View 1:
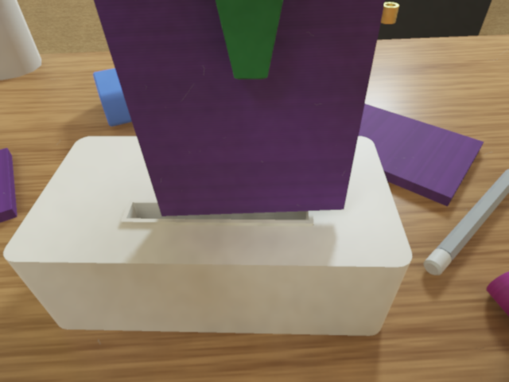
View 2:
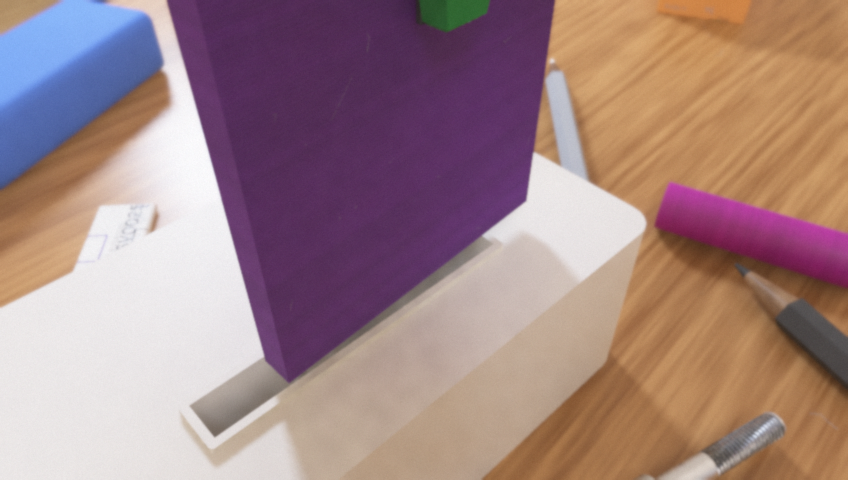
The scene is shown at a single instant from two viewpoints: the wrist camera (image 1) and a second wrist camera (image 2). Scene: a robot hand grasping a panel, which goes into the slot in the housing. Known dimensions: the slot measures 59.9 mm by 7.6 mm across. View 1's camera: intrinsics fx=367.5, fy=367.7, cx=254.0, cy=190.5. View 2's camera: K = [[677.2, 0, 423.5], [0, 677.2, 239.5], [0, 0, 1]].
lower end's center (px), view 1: (252, 206)
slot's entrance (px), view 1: (218, 210)
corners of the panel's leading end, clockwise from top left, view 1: (164, 203), (340, 197), (343, 210), (161, 216)
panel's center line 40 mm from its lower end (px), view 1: (246, 96)
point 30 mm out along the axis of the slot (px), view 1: (208, 135)
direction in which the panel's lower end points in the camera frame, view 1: [0.04, 0.72, 0.70]
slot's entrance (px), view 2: (358, 315)
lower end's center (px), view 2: (410, 272)
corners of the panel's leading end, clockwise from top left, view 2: (265, 361), (503, 188), (526, 202), (289, 384)
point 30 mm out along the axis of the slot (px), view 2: (343, 175)
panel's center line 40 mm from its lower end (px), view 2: (407, 70)
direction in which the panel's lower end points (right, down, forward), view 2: [0.00, 0.71, 0.70]
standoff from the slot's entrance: 3 mm
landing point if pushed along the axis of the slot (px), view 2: (411, 283)
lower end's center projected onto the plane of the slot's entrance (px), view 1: (252, 212)

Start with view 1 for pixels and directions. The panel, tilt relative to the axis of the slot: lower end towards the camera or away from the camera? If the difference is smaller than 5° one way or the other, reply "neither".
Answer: neither

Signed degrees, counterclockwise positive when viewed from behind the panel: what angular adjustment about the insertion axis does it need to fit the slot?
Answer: -3

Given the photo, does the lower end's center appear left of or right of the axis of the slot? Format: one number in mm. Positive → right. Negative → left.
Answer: +11

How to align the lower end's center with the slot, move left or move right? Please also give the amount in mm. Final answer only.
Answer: left, 11 mm

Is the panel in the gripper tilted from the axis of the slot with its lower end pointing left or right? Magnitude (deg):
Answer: right, 1°

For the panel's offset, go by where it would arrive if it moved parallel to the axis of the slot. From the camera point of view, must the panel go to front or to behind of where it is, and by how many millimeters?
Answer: To behind, 2 mm

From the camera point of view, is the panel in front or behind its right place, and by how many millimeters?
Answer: In front, 2 mm

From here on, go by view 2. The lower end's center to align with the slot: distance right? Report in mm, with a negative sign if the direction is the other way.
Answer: -10

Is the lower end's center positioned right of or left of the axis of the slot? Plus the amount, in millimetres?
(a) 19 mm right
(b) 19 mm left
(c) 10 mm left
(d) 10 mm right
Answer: d
